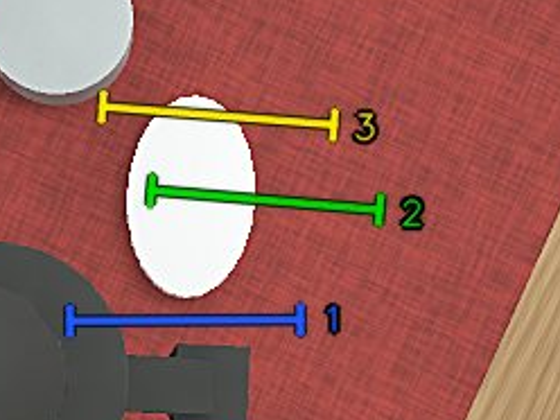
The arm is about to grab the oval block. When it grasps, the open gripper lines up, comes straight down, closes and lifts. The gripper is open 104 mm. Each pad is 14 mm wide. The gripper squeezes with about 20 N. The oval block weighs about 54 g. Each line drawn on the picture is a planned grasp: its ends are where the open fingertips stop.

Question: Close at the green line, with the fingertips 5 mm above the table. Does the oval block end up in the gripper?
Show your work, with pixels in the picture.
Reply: Open fingertips: [151, 190] and [379, 209]
Way in: a finger hits the oval block at [150, 201].
Answer: No
